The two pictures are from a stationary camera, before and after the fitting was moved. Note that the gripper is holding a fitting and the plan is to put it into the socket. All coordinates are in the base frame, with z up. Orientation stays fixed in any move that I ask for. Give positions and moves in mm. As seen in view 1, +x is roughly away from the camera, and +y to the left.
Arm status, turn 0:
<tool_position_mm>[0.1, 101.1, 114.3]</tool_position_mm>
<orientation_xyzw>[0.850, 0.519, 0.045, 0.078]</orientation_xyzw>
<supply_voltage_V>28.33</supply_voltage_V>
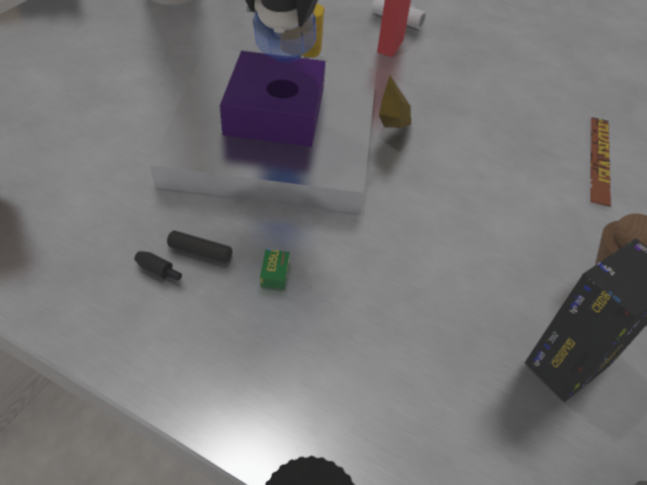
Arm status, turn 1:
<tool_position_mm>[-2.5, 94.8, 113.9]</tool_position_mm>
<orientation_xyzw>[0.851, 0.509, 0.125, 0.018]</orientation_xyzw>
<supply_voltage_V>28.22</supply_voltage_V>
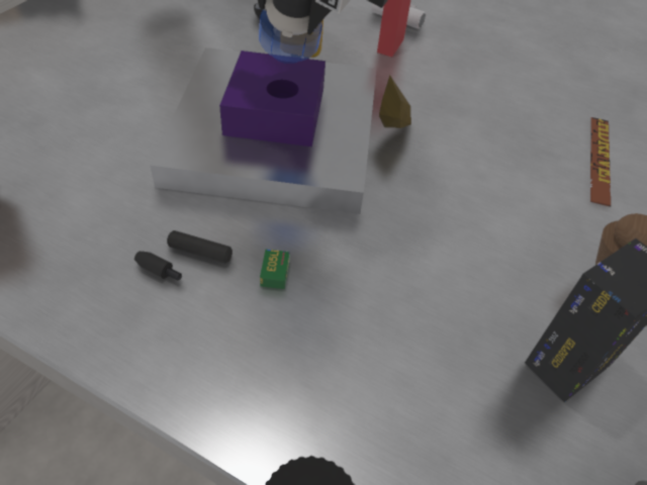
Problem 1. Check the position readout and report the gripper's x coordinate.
-2.5

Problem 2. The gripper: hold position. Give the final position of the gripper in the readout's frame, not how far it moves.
[-2.5, 94.8, 113.9]

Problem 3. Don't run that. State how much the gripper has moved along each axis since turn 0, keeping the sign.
[-2.6, -6.3, -0.4]
